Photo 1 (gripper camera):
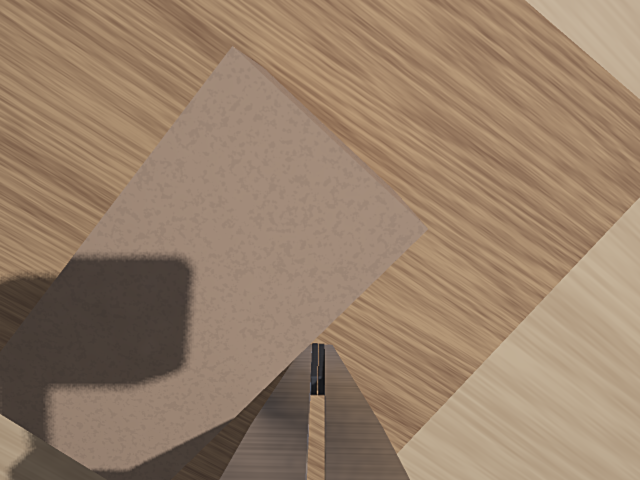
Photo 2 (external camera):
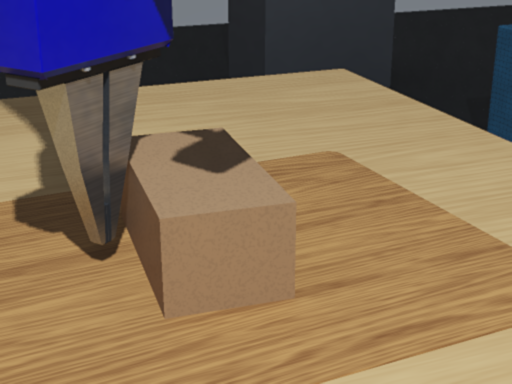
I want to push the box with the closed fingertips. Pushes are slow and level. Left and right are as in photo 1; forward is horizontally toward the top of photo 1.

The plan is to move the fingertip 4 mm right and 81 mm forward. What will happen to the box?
It slides, and turns counterclockwise by about 25° (seen from above).

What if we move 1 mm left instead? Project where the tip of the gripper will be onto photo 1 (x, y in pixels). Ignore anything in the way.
(315, 351)

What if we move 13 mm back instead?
(318, 378)
